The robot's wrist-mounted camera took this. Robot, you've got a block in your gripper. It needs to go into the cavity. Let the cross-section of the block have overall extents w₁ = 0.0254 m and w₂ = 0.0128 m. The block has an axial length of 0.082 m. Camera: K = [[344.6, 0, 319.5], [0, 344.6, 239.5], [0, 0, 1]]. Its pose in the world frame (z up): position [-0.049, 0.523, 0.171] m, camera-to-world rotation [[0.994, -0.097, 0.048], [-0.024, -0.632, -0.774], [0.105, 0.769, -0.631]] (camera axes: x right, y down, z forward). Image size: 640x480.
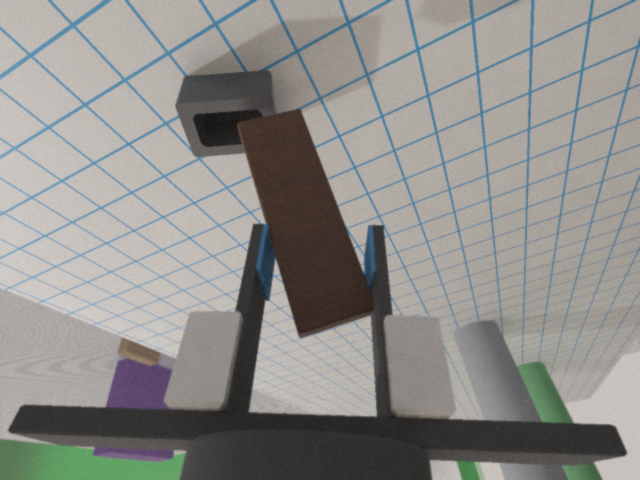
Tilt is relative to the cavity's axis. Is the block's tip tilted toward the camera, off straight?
Yes.

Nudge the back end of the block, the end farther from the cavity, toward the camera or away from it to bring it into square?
Toward the camera

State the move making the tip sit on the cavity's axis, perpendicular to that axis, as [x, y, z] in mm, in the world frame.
[-18.1, -7.2, 0.0]

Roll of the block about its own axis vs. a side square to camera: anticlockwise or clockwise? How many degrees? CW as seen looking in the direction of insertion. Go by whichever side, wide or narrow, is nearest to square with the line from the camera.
8° clockwise

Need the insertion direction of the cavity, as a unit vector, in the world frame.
[0.00, 0.00, -1.00]

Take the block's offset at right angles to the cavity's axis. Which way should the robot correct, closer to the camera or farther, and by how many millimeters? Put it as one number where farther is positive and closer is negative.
+10.9 mm

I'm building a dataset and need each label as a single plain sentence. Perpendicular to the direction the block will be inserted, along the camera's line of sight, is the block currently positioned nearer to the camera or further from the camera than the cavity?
It is positioned nearer to the camera.

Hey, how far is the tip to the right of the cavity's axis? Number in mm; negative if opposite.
+16.2

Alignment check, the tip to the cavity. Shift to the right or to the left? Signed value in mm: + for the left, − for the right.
+16.2

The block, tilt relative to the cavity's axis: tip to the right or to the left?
left

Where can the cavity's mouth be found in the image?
(230,128)

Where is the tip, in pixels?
(270,125)

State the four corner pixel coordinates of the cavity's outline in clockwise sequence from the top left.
(191,114), (261,108), (266,142), (202,147)

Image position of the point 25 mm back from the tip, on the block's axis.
(287,177)

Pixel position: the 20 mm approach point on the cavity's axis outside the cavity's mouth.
(227,157)

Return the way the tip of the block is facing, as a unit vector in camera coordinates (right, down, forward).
[-0.31, -0.88, 0.35]

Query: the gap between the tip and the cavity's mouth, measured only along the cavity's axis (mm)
11.6

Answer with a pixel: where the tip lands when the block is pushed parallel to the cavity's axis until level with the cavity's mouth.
(270,110)

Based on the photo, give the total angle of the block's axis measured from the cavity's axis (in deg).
21
